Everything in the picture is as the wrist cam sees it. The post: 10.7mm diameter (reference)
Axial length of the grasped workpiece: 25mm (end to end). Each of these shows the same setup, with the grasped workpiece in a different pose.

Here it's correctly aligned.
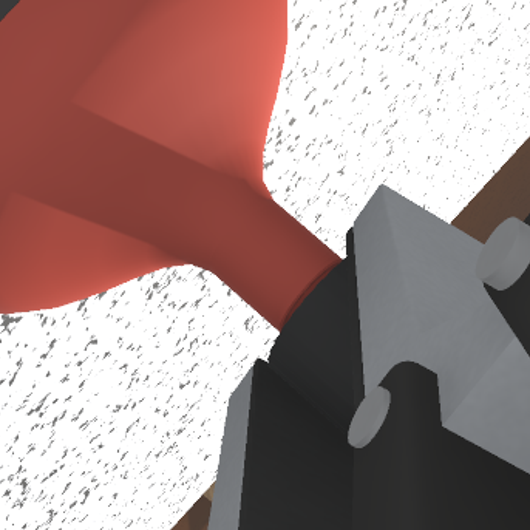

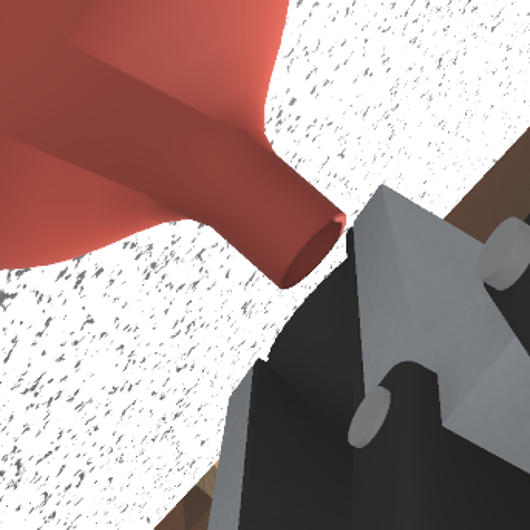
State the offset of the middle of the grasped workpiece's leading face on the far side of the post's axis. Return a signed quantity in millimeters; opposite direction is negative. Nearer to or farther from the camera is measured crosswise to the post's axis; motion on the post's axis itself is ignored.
4
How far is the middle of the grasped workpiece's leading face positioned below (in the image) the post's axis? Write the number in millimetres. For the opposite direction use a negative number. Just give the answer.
3
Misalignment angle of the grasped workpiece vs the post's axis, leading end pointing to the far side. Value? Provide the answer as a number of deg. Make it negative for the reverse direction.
0
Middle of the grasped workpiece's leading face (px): [323, 303]
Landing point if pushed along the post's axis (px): [299, 282]

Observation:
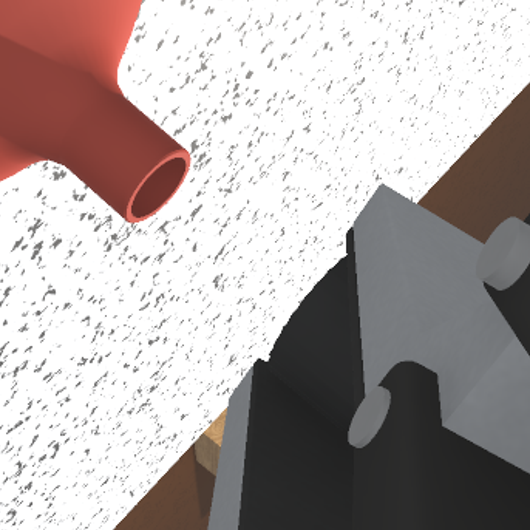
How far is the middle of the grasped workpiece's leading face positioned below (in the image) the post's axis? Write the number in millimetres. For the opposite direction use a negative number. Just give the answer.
-2
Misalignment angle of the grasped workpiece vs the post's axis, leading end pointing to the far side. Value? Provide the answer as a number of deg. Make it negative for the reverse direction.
1
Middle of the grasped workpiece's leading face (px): [320, 307]
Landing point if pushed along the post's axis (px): [168, 175]
